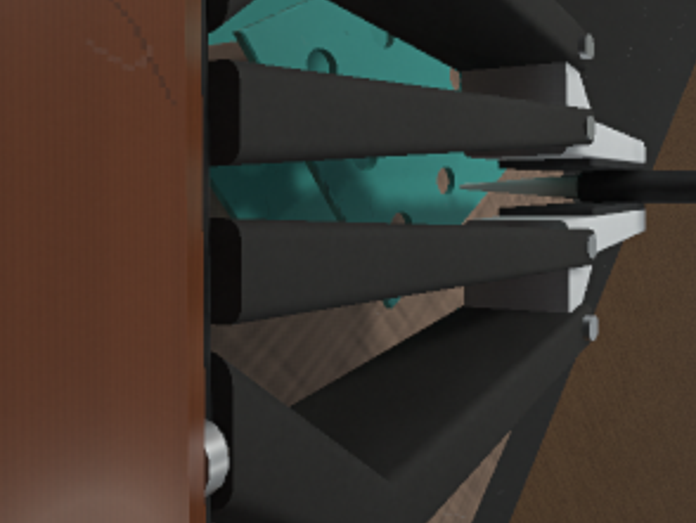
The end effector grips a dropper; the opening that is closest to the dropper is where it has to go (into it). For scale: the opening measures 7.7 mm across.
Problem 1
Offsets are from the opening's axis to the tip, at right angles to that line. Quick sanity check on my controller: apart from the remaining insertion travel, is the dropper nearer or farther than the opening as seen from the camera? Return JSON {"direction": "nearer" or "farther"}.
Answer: {"direction": "farther"}

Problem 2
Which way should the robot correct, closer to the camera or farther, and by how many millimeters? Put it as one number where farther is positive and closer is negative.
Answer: -2 mm

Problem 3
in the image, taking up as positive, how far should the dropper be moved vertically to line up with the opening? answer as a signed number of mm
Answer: +2 mm

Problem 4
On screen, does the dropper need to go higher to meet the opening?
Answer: Yes

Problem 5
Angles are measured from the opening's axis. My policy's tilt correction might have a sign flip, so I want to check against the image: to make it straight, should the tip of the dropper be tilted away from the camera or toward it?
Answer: The tip should be tilted away from the camera.

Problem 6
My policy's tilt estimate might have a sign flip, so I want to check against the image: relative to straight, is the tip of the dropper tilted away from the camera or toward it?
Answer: The tip is tilted toward the camera.

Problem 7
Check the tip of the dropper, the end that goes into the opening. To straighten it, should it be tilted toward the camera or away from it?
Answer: Away from it
